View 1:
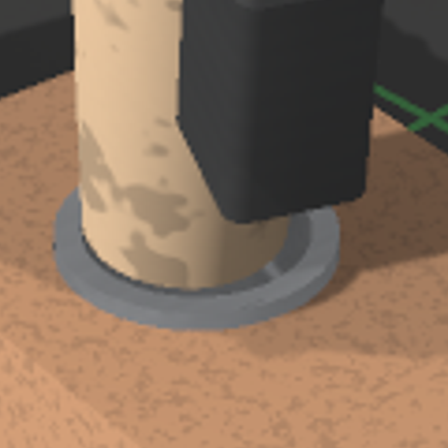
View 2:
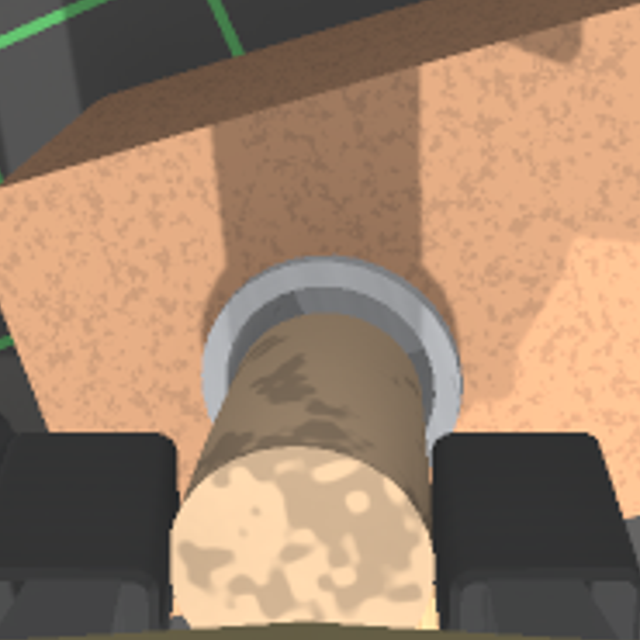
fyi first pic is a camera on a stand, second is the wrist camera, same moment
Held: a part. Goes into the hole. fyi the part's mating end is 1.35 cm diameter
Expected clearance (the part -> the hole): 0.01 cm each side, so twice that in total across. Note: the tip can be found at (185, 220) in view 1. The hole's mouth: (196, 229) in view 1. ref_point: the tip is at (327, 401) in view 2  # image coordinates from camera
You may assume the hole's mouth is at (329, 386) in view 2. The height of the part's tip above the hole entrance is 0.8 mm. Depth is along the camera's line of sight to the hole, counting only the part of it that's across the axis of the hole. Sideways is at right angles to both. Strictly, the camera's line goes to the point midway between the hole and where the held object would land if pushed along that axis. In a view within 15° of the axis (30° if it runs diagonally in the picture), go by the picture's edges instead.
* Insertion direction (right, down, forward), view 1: [0.00, 0.83, 0.55]
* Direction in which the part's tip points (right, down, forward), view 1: [-0.03, 0.77, 0.63]
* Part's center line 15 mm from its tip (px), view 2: (310, 504)
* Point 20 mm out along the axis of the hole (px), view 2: (268, 524)
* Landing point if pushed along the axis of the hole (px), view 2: (329, 396)
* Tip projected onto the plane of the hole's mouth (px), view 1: (185, 231)
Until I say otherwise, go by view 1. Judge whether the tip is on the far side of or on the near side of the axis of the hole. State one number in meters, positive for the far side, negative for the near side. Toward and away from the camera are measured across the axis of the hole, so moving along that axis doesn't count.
-0.0002
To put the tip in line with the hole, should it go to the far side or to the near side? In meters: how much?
0.0002 m to the far side
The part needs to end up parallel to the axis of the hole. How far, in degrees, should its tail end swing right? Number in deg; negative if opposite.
-2
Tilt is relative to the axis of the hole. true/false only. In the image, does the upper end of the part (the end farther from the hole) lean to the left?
false
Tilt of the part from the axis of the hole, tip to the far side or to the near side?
Far side
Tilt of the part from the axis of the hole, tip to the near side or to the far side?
Far side
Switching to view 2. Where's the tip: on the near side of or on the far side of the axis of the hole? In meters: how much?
0.0007 m to the far side
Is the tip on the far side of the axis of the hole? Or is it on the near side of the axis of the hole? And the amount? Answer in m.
0.0007 m to the far side
